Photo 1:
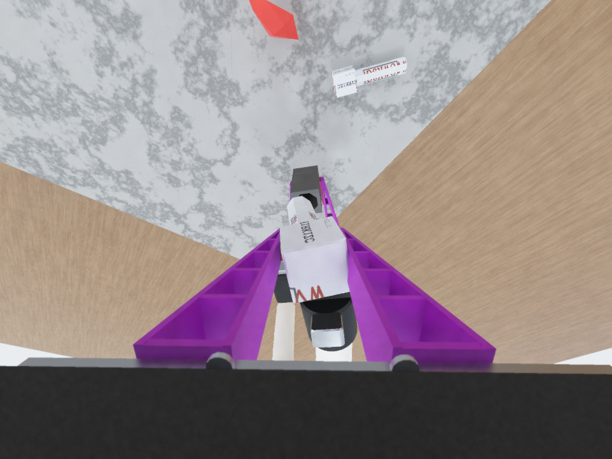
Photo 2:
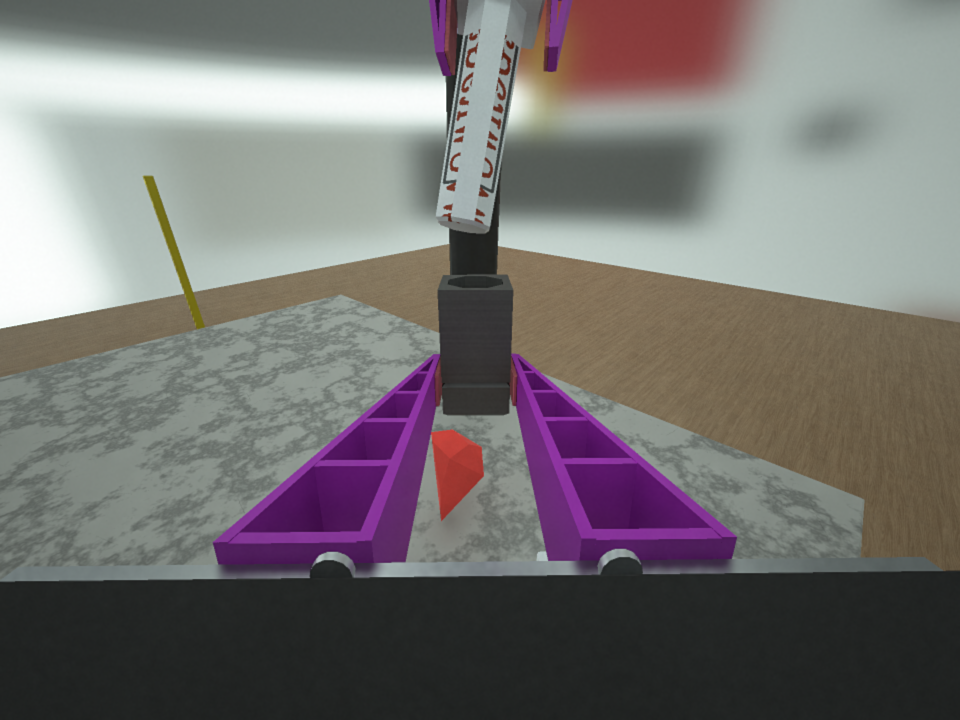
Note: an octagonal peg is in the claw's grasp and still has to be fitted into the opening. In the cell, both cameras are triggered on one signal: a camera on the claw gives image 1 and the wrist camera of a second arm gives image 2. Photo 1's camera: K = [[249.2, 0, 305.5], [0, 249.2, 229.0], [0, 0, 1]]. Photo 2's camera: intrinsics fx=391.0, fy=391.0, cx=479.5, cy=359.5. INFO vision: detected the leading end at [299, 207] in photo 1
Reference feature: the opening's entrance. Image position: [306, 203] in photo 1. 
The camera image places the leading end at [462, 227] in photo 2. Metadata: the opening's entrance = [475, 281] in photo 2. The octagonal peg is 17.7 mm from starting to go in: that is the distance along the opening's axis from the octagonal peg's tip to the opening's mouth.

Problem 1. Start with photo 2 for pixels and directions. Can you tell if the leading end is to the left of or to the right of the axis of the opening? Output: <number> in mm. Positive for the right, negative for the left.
-4.4
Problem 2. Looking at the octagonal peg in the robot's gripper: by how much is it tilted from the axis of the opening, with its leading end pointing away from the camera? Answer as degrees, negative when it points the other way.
-15
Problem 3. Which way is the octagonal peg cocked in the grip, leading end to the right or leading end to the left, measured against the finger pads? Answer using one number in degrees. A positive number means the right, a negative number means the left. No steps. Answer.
-8
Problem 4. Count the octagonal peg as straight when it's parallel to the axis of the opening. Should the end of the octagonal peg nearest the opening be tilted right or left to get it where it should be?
right
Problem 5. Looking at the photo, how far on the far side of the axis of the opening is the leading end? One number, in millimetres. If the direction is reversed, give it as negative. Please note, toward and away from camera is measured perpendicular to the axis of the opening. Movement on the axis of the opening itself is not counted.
7.9
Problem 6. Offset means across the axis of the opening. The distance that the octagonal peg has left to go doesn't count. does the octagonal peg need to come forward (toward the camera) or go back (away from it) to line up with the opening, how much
forward, 7.9 mm
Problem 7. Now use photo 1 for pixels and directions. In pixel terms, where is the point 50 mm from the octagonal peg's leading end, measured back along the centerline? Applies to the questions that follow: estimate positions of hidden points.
[306, 231]
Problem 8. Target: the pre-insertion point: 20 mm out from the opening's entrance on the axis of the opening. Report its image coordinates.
[306, 216]
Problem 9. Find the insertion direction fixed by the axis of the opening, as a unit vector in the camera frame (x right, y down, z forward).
[0.02, -0.63, 0.77]
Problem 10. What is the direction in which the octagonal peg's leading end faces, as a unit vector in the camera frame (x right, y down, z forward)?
[-0.11, -0.38, 0.92]
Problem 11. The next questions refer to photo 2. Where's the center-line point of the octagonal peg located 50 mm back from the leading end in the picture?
[487, 75]
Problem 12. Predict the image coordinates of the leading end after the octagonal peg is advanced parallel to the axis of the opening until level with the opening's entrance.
[463, 277]
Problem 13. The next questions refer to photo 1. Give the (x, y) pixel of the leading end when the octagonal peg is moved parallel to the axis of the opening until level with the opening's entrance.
[300, 196]
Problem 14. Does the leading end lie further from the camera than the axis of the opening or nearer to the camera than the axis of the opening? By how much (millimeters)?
Nearer, 6.7 mm
